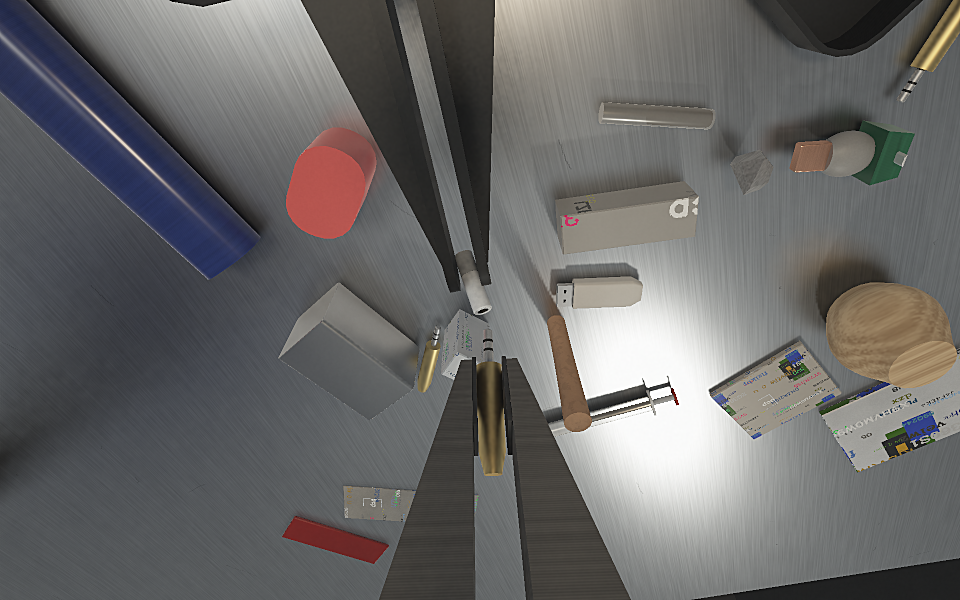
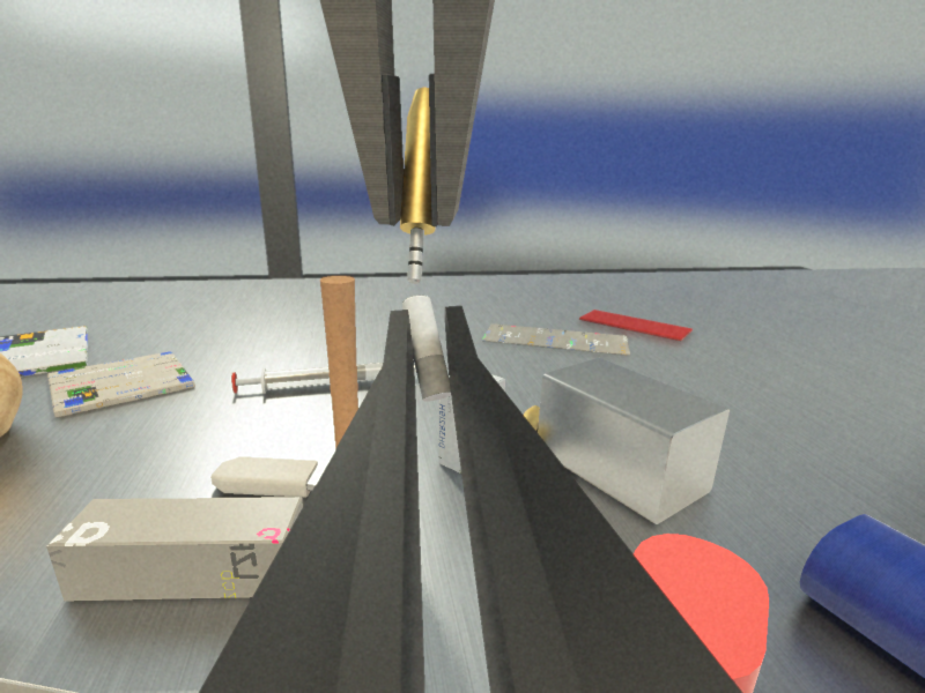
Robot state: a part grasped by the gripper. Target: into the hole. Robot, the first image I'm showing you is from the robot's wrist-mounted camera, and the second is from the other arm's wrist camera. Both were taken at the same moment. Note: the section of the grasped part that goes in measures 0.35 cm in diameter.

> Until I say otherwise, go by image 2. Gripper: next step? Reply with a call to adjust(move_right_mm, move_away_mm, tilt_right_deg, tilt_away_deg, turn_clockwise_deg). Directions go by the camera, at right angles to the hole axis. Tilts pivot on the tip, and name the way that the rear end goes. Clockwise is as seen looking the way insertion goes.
adjust(-0.6, -3.7, -16, 8, 0)
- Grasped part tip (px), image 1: x=487, y=330
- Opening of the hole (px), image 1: x=483, y=310
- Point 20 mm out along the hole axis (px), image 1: x=501, y=361
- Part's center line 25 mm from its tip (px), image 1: x=490, y=396
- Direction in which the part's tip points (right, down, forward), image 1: [-0.03, -0.88, 0.47]
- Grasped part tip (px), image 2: x=414, y=282
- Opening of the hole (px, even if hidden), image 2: x=415, y=300
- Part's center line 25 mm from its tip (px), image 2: x=420, y=187
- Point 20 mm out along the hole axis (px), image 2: x=399, y=227
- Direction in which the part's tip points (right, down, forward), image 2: [-0.05, 0.99, -0.13]
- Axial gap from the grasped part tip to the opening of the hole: 6.3 mm
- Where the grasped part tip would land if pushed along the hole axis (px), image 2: x=419, y=305
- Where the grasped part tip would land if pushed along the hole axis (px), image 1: x=482, y=314
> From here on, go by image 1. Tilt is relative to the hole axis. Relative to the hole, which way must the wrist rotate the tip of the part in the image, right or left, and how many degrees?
Left, 16 degrees
